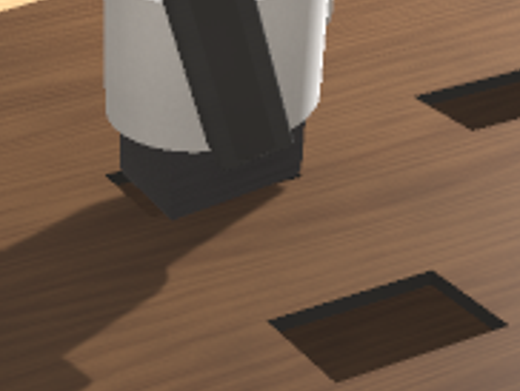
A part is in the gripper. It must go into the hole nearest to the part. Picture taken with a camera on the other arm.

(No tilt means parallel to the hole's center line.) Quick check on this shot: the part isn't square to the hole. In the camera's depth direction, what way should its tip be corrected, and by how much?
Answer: Toward the camera, 9°
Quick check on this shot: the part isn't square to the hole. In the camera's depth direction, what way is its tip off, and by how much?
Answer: Away from the camera, 9°
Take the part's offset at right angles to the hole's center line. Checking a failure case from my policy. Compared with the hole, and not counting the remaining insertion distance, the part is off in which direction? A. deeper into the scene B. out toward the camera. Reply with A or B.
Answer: B
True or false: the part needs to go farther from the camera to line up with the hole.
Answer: True
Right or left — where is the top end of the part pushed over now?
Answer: It is pushed over to the right.
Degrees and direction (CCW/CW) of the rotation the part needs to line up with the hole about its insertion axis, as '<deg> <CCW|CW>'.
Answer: 5 CW
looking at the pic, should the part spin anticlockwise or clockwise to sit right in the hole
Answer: clockwise
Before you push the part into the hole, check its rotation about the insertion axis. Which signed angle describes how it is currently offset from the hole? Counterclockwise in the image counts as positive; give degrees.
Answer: +5°
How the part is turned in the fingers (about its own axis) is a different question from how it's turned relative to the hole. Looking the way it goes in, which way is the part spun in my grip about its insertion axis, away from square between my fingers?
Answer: Counterclockwise
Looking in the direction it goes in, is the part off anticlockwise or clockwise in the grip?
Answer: anticlockwise
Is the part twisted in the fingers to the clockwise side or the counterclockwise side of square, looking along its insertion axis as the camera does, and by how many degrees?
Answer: the counterclockwise side, 19 degrees
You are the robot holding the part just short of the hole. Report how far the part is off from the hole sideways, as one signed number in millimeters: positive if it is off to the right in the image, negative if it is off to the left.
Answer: +1.5 mm
